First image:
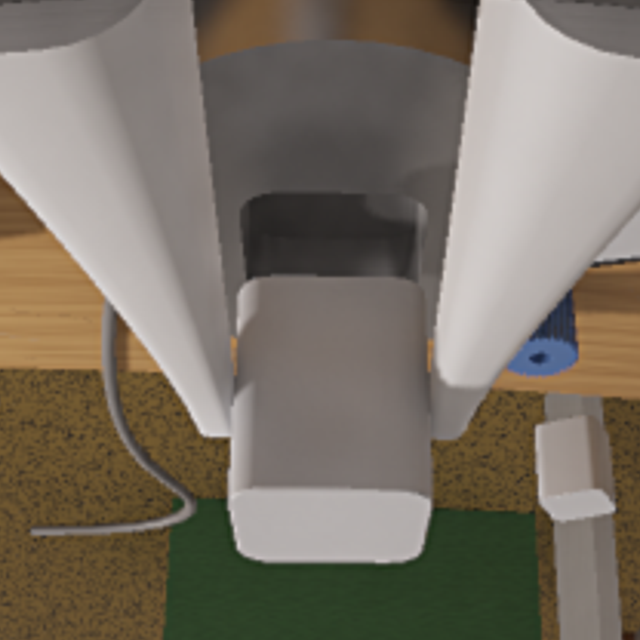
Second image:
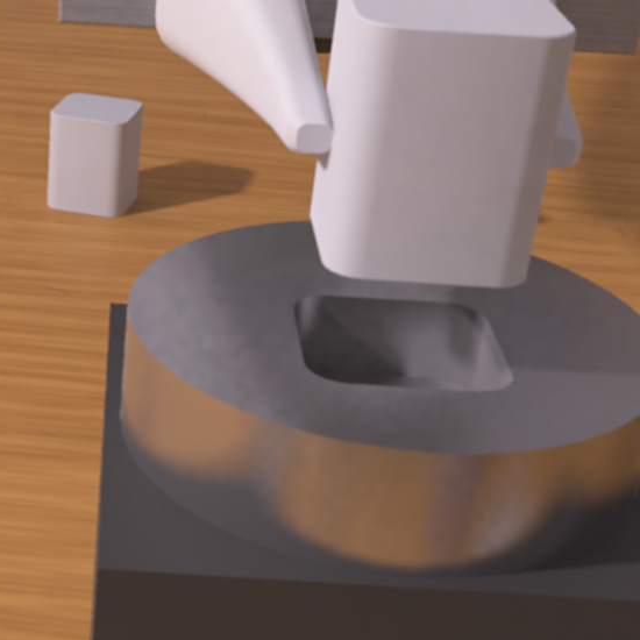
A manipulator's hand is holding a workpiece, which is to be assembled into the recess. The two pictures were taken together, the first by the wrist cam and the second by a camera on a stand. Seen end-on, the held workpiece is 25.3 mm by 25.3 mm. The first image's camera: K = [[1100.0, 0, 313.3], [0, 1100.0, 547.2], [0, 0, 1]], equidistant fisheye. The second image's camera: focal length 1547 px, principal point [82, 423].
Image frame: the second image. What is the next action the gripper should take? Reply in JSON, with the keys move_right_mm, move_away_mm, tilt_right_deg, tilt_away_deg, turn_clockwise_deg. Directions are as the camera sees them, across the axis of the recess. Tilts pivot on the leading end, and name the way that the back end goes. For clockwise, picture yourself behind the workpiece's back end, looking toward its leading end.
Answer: {"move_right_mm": 0.1, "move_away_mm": -0.2, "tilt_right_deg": 0, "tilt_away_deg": 0, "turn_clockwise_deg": 0}
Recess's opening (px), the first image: [333, 249]
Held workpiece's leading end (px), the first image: [331, 325]
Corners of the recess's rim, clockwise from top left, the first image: [236, 192], [430, 195], [417, 300], [248, 297]
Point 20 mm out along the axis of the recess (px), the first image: [331, 365]
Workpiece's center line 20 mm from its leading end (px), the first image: [330, 452]
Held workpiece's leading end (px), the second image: [413, 245]
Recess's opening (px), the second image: [398, 340]
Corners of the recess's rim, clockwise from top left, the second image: [290, 293], [480, 304], [520, 393], [307, 381]
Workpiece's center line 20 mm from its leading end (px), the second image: [438, 93]
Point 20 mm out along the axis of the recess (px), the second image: [421, 199]
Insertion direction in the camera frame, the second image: [-0.05, 0.87, 0.49]
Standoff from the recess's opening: 13.6 mm
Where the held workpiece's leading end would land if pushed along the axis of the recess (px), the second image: [398, 340]
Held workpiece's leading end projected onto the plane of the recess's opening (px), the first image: [332, 248]

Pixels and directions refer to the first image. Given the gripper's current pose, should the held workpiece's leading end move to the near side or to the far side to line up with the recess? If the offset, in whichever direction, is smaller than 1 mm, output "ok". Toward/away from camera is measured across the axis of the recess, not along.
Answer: ok
